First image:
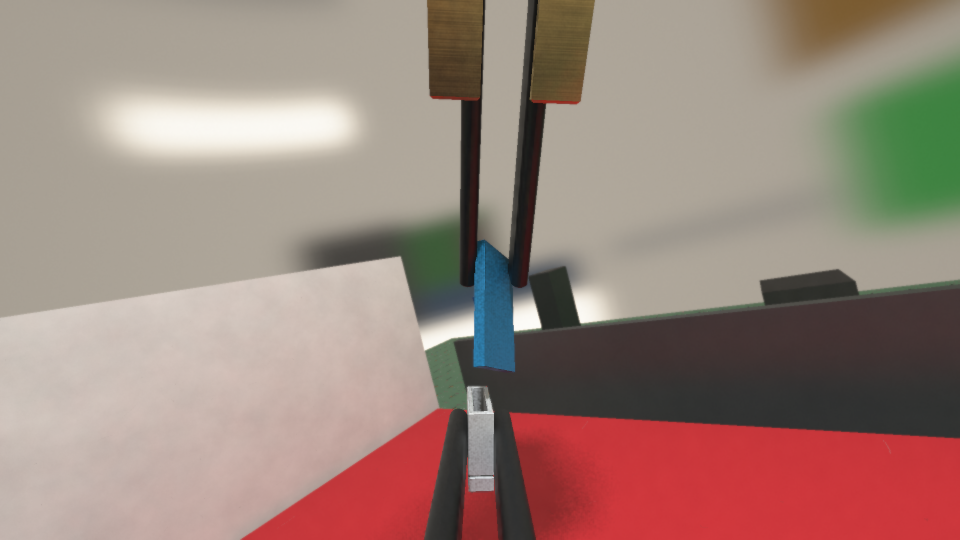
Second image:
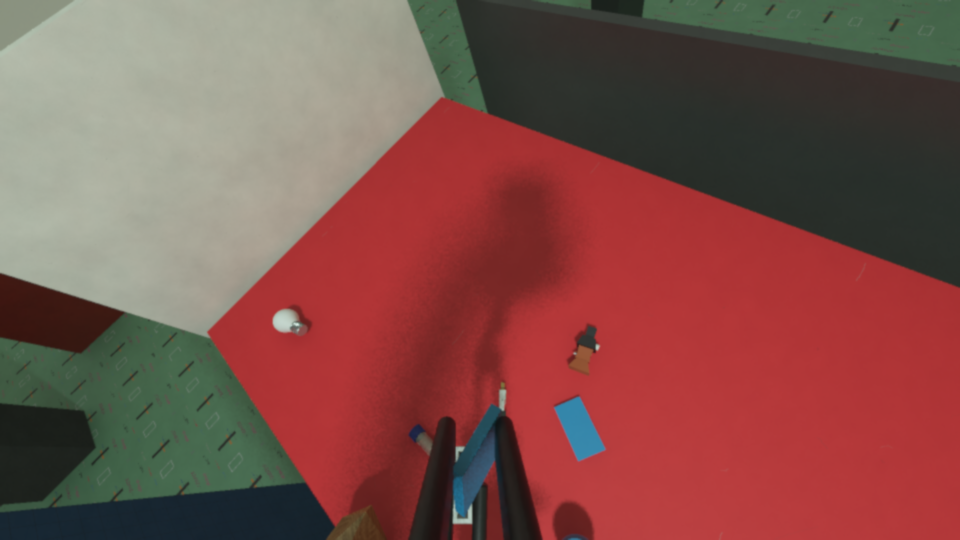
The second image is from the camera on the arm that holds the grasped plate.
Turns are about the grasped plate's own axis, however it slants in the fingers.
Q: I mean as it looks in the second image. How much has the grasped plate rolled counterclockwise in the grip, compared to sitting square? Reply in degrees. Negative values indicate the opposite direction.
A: -31

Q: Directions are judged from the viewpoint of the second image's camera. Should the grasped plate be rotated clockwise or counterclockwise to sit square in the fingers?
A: Counterclockwise

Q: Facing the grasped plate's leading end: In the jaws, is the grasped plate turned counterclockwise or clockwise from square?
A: Counterclockwise
